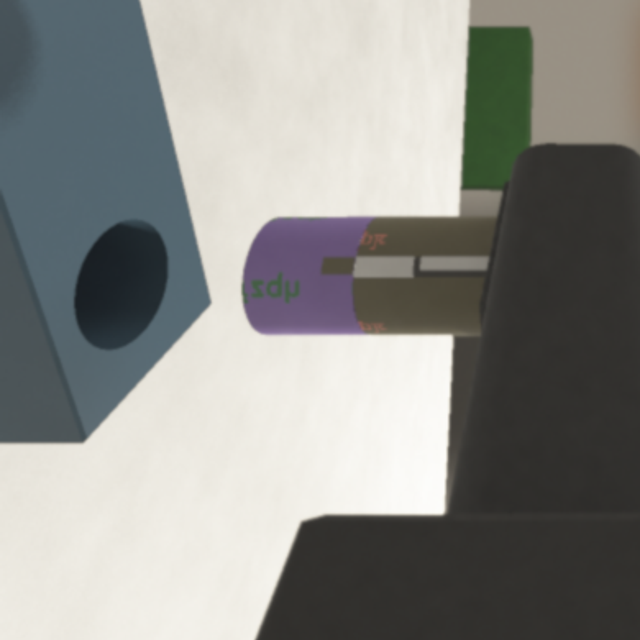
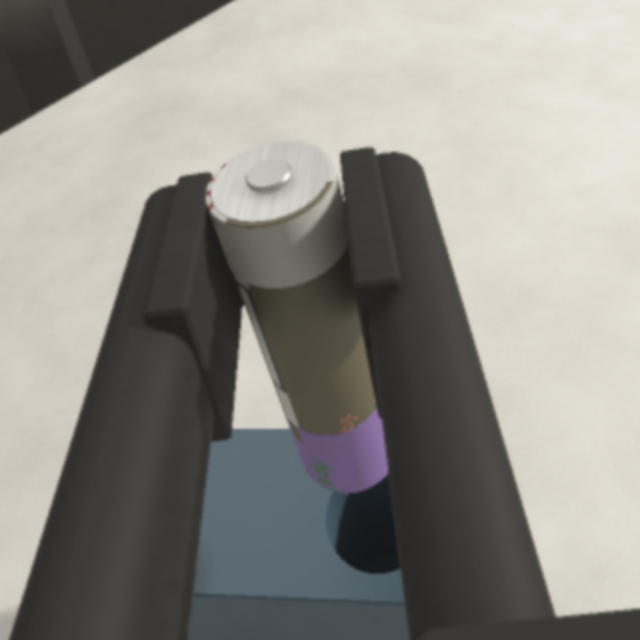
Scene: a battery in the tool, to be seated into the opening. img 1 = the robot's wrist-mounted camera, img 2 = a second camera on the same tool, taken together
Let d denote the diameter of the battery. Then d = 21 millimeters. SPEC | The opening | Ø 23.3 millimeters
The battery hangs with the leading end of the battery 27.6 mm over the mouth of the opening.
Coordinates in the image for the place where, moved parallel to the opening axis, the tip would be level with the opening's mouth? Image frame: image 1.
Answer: (122, 274)
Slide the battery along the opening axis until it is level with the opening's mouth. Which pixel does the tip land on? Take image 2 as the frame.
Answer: (367, 516)
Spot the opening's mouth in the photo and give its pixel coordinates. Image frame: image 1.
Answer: (126, 282)
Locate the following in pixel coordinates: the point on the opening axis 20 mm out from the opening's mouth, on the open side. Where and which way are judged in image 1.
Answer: (234, 283)
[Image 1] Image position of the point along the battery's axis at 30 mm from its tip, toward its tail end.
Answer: (435, 274)
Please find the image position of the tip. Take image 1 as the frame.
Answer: (273, 274)
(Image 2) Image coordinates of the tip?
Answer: (349, 441)
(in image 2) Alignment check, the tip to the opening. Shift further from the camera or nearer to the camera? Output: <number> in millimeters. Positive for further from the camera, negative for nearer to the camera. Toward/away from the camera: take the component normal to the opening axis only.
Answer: -0.4
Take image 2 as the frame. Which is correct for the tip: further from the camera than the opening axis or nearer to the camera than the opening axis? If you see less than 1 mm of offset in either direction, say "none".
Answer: none
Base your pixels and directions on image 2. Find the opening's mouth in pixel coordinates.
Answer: (376, 516)
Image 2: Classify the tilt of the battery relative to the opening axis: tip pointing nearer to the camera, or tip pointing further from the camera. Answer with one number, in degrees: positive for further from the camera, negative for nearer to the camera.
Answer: 1.3
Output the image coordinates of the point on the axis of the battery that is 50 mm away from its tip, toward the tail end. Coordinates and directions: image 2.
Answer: (297, 269)
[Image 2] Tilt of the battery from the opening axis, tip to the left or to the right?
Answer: right
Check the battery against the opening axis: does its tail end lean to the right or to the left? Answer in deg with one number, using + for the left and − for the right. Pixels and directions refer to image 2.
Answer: 1.9
